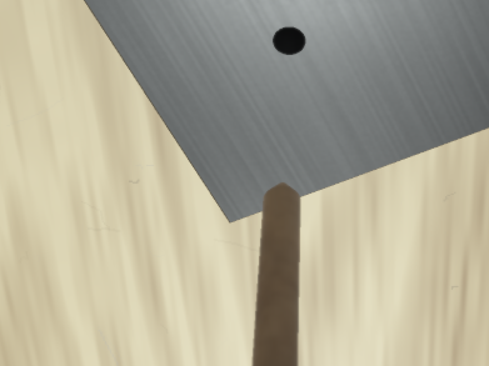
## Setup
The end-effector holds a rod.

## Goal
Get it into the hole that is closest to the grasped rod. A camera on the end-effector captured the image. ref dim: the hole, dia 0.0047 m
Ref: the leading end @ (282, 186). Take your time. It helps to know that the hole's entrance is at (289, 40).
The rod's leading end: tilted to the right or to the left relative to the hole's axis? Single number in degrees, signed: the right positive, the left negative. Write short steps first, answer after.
Leading end at (282, 186)
20 mm back along its center line: (276, 320)
If it were straight, that would be at (276, 320)
The difference has a component of 0.0 px to the left
At about 10.49 px/mm, that's 0.0 / 10.49 = 0.0 mm
Its rear end leans asin(0.0 / 20) = 0° that way
=> 0

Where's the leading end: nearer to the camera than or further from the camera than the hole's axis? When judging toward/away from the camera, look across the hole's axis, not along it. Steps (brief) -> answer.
Leading end at (282, 186), hole at (289, 40)
Gap along the axis ≈ 32.9 mm
Pushed straight in, it lands at (289, 36)
Its miss has a component of 4.0 px nearer to the camera
Scale that way ≈ 6.06 px/mm
Offset = 4.0 / 6.06 = 0.7 mm
=> nearer

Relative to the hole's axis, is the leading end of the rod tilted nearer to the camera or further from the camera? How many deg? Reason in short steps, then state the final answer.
Leading end at (282, 186)
20 mm back along its center line: (276, 320)
If it were straight, that would be at (276, 320)
The difference has a component of 0.0 px further from the camera
At about 7.65 px/mm, that's 0.0 / 7.65 = 0.0 mm
Its rear end leans asin(0.0 / 20) = 0° that way
=> 0 degrees

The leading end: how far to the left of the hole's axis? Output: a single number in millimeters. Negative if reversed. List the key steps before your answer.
Leading end at (282, 186), hole at (289, 40)
Gap along the axis ≈ 32.9 mm
Pushed straight in, it lands at (289, 36)
Its miss has a component of 0.4 px to the left
Scale that way ≈ 7.06 px/mm
Offset = 0.4 / 7.06 = 0.1 mm
=> 0.1

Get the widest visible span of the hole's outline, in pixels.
33 px

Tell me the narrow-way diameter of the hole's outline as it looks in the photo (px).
28 px

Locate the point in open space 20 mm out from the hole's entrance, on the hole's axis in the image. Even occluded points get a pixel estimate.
(285, 123)

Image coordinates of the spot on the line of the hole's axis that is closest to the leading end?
(282, 190)
